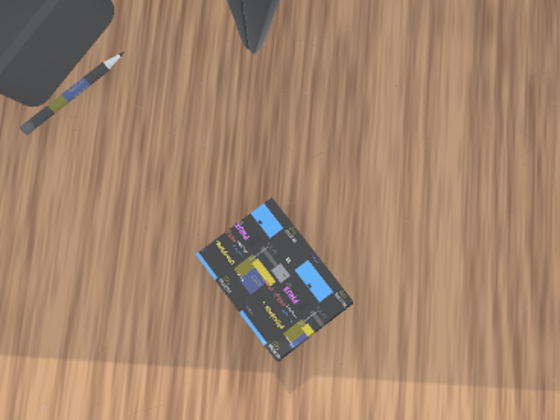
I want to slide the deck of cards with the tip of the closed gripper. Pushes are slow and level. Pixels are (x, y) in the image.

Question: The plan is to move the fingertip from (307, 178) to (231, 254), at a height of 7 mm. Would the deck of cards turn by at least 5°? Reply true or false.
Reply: true
